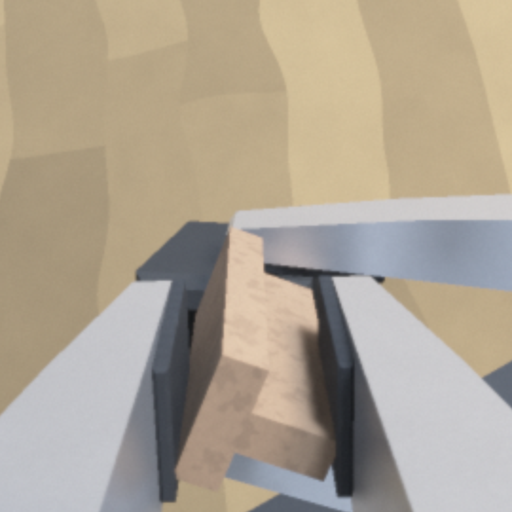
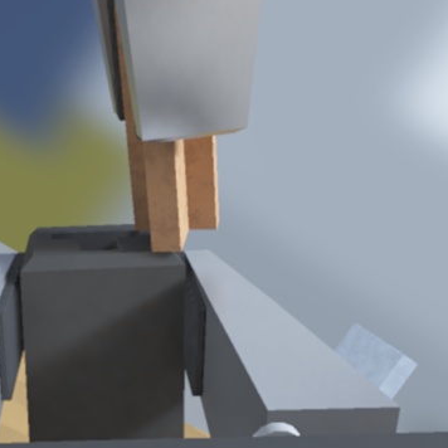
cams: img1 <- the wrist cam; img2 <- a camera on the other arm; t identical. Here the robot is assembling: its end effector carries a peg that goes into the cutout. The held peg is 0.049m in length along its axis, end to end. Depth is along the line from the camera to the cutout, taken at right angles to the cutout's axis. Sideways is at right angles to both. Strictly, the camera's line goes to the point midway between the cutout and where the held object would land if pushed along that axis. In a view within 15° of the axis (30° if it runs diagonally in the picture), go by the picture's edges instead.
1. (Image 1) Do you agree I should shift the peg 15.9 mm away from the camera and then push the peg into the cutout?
No. Swing the peg's back end 9.3° left and 2.1° toward the camera, pivoting on its tip. Roll it 19.8° counterclockwise, as seen from its back end. Then make that move, and push it straight in.
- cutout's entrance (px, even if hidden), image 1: [224, 365]
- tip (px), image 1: [259, 287]
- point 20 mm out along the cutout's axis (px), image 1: [203, 411]
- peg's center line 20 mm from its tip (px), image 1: [261, 336]
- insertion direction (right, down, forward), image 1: [0.11, -0.20, 0.97]
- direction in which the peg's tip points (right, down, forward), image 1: [-0.02, -0.29, 0.96]
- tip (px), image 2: [173, 234]
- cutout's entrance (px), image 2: [97, 239]
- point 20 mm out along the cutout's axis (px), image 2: [94, 141]
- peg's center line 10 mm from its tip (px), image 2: [169, 186]
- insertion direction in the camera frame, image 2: [0.02, 0.98, 0.19]
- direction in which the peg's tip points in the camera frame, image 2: [0.10, 0.94, 0.33]
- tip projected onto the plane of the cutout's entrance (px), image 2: [173, 242]
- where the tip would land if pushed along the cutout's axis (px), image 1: [260, 285]
